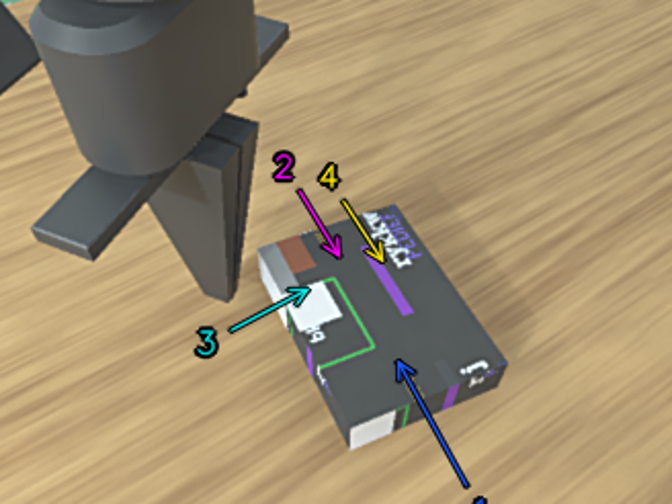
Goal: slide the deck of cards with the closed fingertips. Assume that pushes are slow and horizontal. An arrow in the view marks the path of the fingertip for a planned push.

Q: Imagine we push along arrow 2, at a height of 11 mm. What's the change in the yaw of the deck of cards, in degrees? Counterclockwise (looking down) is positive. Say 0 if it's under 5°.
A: 0
